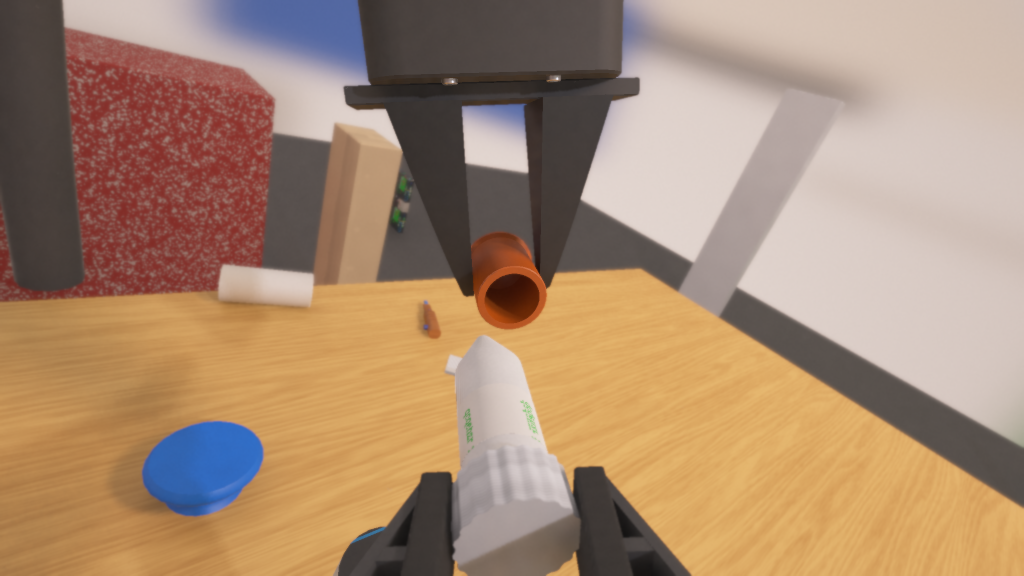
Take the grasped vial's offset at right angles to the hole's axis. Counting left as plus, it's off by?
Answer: 14.2 mm

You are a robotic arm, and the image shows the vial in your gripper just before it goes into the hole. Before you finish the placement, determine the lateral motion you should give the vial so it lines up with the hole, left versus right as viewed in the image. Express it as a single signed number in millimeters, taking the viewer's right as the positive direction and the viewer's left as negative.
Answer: +14.2 mm

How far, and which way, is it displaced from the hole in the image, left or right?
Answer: 14.2 mm left
